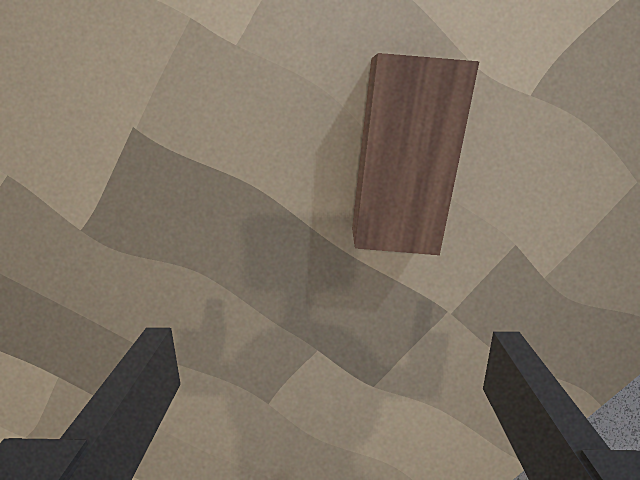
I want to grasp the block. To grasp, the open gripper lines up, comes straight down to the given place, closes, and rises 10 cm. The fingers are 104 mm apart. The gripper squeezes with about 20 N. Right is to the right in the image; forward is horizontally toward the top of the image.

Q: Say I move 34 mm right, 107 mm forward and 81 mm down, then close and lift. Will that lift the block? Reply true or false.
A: false

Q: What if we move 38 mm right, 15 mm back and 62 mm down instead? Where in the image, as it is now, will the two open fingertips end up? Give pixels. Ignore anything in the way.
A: (301, 302) and (513, 304)

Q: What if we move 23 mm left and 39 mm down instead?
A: (158, 297) and (399, 299)

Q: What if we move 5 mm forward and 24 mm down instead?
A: (197, 306) and (466, 308)

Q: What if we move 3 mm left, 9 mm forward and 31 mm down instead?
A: (195, 289) and (455, 291)
